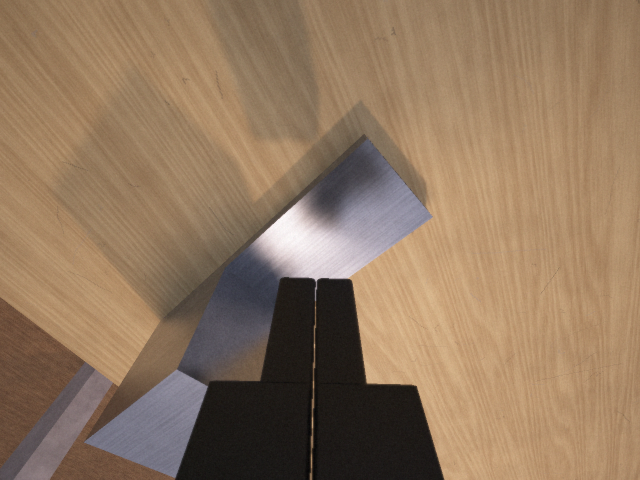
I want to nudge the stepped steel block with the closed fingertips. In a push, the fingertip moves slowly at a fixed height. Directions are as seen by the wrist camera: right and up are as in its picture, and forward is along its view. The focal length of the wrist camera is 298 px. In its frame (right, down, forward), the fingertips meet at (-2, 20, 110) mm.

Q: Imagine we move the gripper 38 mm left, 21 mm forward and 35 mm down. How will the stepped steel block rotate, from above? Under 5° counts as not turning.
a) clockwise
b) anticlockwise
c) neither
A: c

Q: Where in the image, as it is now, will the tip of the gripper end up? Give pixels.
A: (230, 364)

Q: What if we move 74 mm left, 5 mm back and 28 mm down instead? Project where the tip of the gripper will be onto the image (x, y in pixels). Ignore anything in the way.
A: (105, 374)

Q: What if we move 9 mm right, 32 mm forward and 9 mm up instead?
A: (335, 263)

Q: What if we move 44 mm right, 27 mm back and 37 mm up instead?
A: (471, 177)
